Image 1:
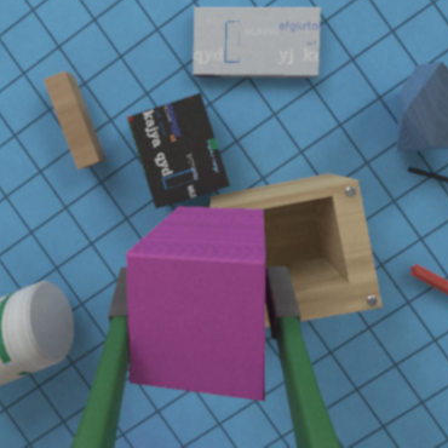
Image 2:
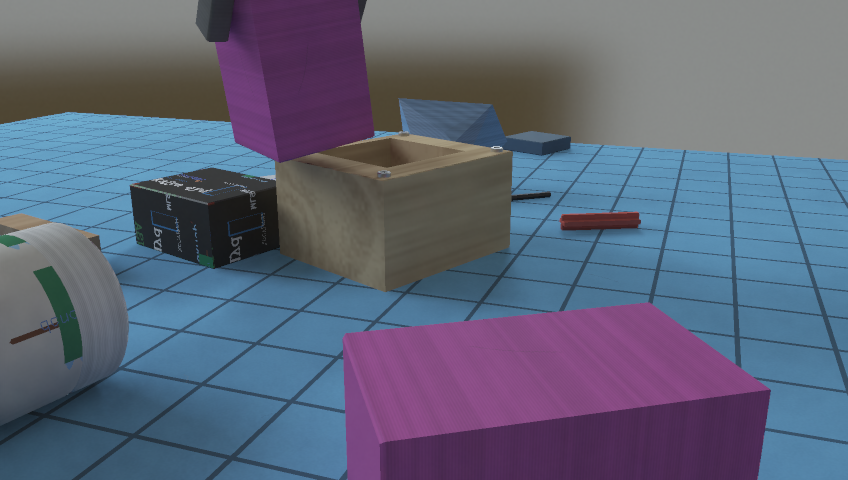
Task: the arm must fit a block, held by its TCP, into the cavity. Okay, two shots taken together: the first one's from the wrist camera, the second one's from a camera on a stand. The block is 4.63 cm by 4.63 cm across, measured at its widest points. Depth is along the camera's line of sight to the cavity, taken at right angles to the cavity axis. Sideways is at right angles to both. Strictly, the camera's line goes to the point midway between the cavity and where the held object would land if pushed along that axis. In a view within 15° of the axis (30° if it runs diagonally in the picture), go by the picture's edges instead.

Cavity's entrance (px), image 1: (295, 248)
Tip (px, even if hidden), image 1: (220, 248)
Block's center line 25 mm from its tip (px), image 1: (214, 266)
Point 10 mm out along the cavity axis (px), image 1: (300, 254)
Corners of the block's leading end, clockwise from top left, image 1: (180, 207), (261, 210), (261, 291), (181, 285)
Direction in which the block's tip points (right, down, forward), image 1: [0.19, -0.07, 0.98]
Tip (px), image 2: (303, 140)
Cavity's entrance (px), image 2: (388, 151)
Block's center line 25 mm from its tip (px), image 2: (294, 84)
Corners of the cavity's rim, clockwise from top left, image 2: (311, 151), (390, 137), (465, 151), (386, 167)
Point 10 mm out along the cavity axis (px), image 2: (388, 130)
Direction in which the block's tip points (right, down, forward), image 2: [0.10, 0.91, 0.39]
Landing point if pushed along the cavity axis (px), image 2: (304, 161)
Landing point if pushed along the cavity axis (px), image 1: (219, 244)
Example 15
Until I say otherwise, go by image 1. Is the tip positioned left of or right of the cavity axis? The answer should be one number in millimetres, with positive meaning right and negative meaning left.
-38.7
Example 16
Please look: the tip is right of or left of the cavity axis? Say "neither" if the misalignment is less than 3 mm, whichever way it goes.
Left
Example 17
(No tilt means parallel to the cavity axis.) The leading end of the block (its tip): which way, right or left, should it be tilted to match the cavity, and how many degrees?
Left, 8°
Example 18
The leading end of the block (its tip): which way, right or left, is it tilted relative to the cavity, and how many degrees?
Right, 8°
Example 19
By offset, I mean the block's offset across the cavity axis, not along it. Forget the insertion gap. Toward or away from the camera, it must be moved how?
Away from the camera
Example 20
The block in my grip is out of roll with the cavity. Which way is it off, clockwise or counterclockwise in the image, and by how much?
Clockwise, by 11°.
